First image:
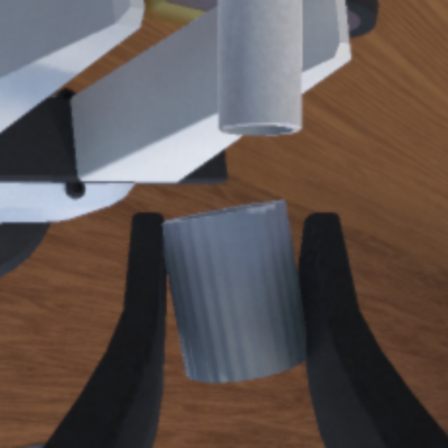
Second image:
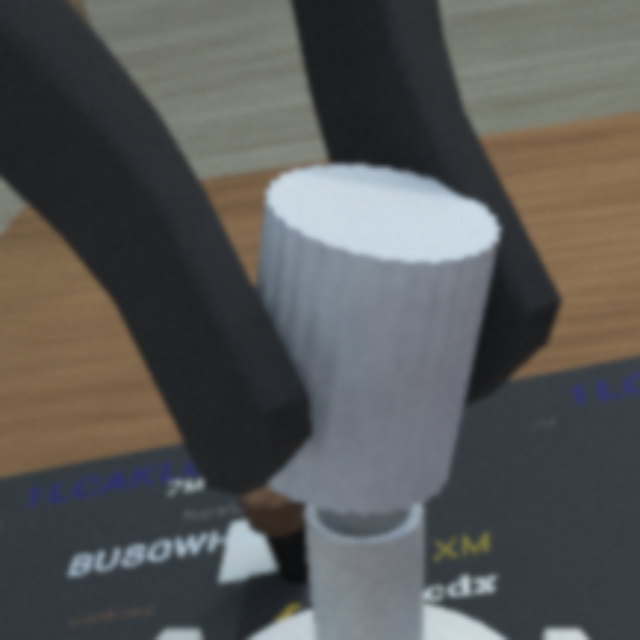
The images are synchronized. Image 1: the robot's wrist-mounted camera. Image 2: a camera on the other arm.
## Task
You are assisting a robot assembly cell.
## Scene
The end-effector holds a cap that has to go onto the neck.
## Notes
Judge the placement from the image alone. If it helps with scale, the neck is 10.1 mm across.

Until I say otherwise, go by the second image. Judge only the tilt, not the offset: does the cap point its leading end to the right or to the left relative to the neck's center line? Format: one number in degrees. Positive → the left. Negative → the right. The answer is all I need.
11
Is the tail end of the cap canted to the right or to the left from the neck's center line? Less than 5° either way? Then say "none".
Right
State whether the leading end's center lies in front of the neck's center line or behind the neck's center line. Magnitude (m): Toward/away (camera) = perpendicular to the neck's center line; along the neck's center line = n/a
In front, 0.0062 m
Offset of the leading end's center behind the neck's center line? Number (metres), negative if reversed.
-0.0062
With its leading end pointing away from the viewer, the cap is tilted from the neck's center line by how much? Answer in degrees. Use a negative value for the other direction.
-3
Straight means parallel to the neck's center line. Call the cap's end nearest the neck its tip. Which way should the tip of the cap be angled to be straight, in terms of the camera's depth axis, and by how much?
Away from the camera, 3°
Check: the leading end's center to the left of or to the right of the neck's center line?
Left
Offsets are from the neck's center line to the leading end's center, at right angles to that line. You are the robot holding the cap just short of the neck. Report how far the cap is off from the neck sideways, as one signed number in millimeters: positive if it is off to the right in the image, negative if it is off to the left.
-1.4 mm
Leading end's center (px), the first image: (221, 211)
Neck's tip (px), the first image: (259, 130)
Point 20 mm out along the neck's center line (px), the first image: (258, 295)
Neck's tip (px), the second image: (363, 509)
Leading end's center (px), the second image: (343, 455)
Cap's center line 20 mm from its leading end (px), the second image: (383, 212)
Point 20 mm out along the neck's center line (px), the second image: (354, 297)
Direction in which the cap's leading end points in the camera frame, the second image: [-0.16, 0.79, 0.60]
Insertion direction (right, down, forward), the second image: [0.03, 0.76, 0.65]
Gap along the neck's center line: 0.0097 m
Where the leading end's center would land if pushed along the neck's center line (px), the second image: (349, 553)
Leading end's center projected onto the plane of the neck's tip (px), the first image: (221, 135)
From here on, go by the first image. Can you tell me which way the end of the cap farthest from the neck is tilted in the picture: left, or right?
Right
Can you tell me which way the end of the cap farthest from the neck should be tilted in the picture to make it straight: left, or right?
Left
